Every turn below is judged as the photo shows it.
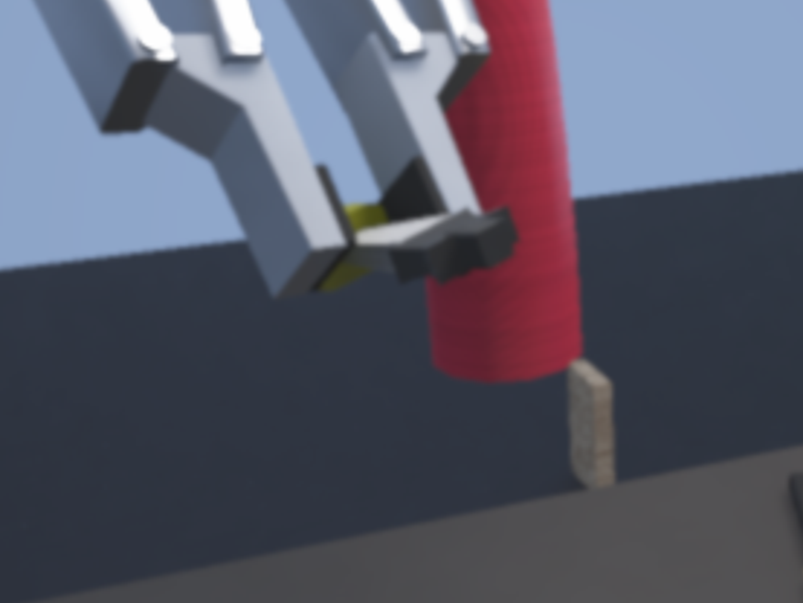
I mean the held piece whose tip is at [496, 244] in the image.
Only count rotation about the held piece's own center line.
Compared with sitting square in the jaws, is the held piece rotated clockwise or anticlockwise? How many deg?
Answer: 17° anticlockwise
